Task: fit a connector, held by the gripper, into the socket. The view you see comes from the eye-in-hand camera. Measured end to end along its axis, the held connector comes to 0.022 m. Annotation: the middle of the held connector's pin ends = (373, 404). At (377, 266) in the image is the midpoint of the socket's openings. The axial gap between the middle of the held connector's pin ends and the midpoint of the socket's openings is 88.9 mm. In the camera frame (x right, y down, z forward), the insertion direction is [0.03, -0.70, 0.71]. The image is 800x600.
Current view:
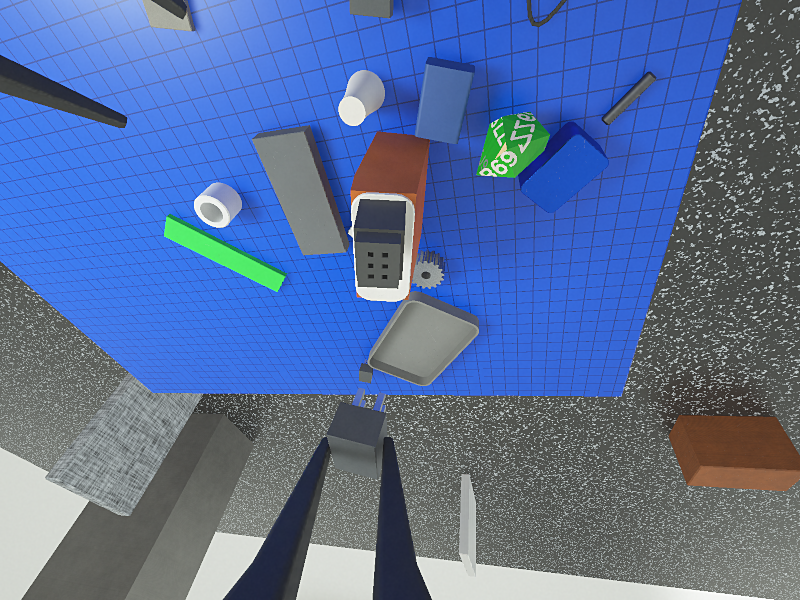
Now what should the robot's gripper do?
Tilt the connector's rear end 13° to the right, pivoting on its leading end. Twist it 2° clockwise, as seen from its rear end. Move the connector 5 mm to the left and 4 mm away from the viewer. Then guide it straight in.
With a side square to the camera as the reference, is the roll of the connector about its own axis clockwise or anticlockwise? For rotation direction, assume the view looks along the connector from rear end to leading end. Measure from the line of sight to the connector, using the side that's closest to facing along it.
anticlockwise
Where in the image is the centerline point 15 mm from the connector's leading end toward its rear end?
(360, 439)
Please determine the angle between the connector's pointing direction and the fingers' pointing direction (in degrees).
29°
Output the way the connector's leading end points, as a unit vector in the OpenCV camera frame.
[0.25, -0.65, 0.72]
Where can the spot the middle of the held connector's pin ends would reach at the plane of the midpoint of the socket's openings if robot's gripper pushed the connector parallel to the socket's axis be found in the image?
(386, 261)
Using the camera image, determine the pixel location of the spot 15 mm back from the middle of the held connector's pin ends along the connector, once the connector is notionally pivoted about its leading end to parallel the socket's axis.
(369, 441)
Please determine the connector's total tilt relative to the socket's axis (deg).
13°
